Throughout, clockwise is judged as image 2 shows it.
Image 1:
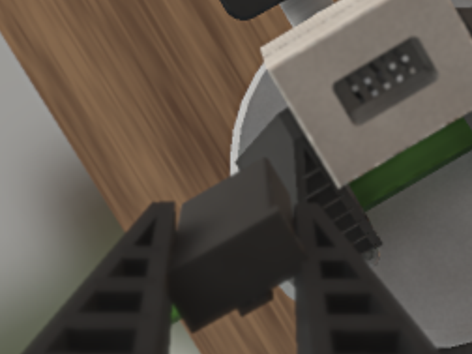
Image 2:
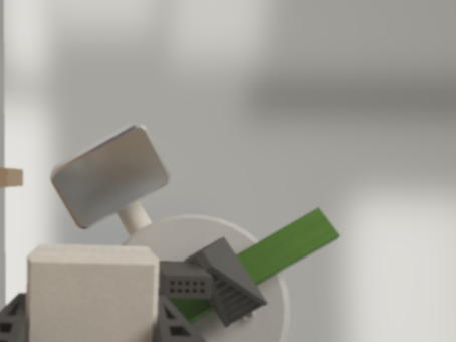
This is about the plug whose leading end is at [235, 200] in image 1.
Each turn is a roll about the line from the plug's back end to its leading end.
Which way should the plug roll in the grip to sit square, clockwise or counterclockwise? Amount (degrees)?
31° counterclockwise
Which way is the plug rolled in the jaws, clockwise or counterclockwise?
Clockwise
